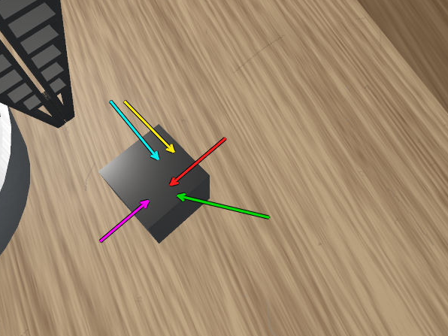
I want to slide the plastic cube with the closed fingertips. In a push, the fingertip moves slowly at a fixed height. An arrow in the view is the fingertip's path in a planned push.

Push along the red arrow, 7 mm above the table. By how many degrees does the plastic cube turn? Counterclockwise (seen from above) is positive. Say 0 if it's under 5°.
0
